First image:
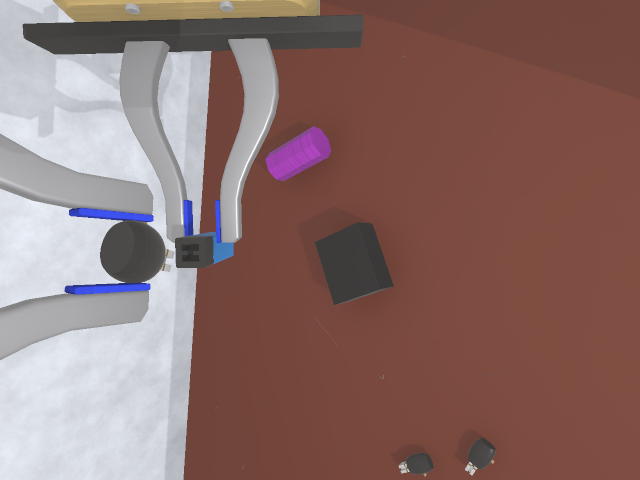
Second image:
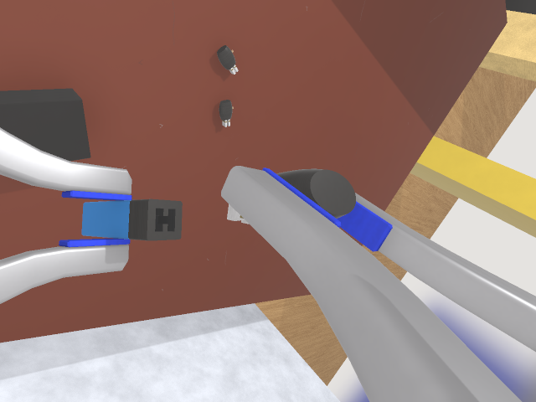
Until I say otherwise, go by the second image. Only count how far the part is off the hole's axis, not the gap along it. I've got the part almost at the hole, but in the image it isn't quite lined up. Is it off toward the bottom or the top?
top
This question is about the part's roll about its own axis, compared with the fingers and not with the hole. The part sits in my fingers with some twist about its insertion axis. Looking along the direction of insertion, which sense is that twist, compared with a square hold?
Clockwise
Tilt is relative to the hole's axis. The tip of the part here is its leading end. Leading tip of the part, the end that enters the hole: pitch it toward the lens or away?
Toward the lens
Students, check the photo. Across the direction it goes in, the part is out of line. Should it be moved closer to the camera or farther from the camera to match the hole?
Farther
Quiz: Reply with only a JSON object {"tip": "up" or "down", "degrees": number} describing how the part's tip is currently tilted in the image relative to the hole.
{"tip": "down", "degrees": 4.7}
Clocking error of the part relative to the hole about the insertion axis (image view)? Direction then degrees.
CW 10.1 deg
